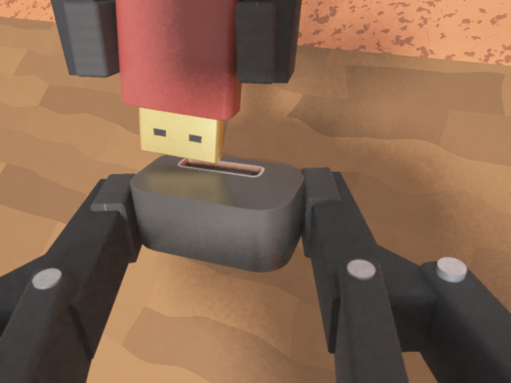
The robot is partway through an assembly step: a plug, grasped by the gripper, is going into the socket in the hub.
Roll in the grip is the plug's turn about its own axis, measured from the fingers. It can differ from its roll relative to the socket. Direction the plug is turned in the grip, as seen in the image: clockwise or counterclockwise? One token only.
clockwise

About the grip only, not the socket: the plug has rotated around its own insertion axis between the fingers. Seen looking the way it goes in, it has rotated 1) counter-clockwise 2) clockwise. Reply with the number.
2

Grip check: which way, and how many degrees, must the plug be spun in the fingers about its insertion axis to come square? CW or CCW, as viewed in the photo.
CCW 2.9°

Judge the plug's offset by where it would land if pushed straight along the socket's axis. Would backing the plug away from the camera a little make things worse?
Yes

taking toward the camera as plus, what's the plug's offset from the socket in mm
-4.7 mm

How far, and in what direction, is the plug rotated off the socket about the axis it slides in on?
5.8 degrees counterclockwise

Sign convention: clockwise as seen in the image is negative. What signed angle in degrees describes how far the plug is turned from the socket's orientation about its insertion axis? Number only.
5.8

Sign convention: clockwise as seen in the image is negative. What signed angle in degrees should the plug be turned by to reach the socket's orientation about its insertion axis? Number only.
-5.8

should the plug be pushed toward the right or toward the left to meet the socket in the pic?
toward the right

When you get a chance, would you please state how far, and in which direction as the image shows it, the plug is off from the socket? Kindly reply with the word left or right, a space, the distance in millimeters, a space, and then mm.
left 9.4 mm

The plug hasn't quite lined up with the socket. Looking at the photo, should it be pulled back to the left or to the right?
It should be pulled back to the right.

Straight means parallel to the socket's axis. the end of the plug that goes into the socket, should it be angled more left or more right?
right
